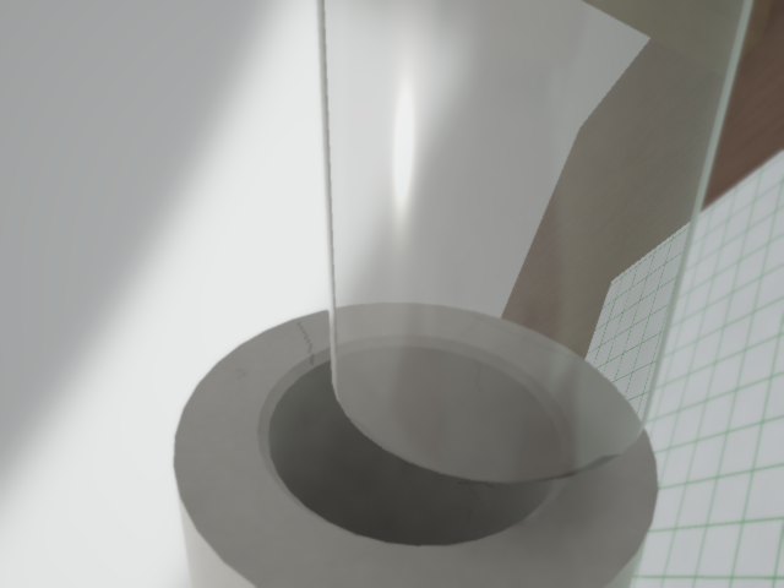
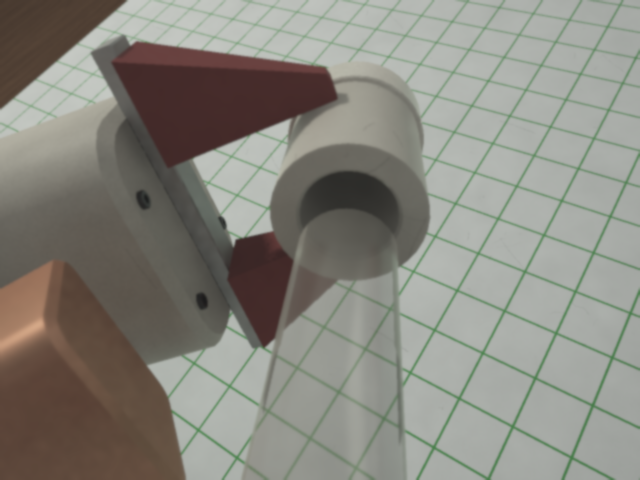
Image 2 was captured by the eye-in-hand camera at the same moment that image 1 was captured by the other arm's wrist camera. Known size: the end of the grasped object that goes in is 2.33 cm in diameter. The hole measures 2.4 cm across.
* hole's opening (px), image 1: (415, 420)
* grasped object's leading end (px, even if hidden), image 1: (486, 379)
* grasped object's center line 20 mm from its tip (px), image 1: (512, 115)
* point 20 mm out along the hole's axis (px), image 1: (434, 191)
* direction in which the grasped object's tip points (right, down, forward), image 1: [-0.01, 0.87, 0.49]
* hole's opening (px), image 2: (348, 217)
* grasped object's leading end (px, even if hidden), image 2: (347, 250)
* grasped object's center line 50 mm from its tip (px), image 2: (330, 419)
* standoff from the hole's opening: 6 mm
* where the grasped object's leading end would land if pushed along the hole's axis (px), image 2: (348, 236)
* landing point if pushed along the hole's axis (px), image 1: (477, 439)

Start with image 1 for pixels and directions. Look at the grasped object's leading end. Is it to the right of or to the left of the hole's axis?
right

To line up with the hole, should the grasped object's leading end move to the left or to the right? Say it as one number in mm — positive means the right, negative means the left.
-5

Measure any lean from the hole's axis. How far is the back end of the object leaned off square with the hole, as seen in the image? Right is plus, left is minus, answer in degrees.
-2°

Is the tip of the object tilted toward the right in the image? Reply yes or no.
yes

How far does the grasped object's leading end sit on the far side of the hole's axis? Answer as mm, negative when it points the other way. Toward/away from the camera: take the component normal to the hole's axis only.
-1

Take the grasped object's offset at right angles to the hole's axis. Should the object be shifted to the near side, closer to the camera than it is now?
No
